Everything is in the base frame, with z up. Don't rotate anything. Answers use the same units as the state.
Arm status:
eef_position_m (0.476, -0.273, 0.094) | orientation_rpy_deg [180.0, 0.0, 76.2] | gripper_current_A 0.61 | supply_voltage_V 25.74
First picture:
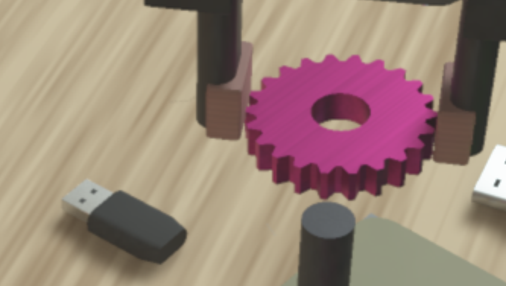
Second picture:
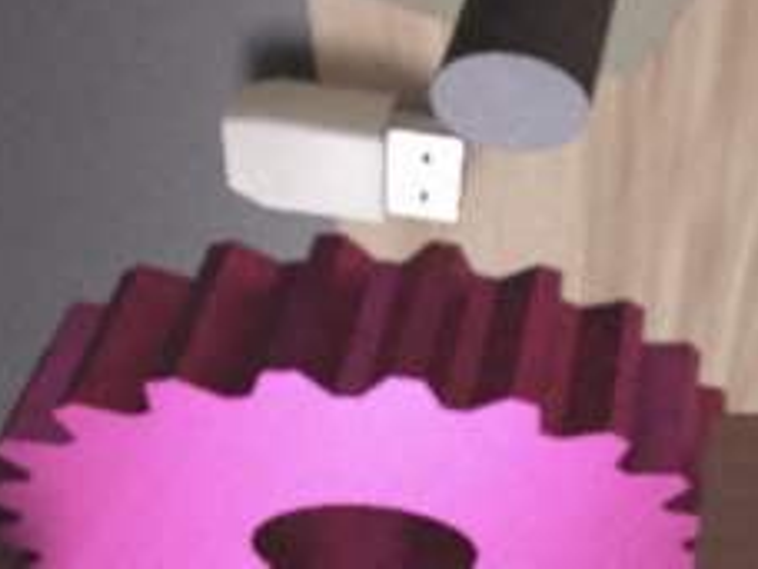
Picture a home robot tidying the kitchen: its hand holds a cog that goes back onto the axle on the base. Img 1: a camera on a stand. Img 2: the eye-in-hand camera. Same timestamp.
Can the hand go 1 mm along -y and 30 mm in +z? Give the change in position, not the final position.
(0.000, -0.001, 0.030)

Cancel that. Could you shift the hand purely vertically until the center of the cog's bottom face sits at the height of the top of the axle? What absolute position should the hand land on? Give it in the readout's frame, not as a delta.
(0.476, -0.273, 0.068)
